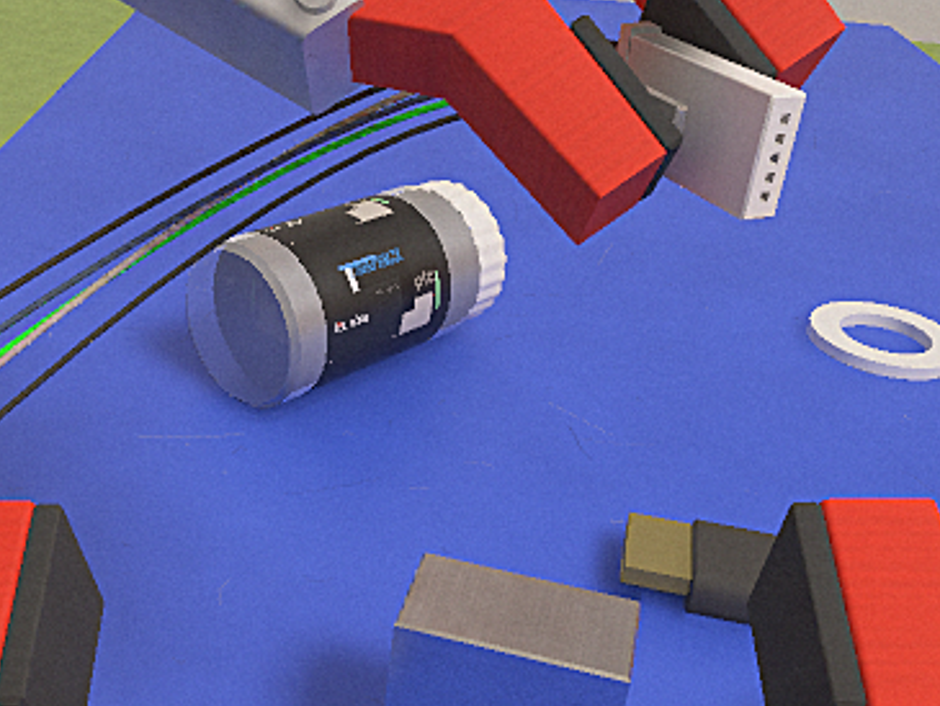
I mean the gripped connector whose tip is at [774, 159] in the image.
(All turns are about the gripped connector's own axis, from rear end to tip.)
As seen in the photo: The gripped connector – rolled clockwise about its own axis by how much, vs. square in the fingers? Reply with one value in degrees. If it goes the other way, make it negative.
30.8
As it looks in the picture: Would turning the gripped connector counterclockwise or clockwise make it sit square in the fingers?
counterclockwise
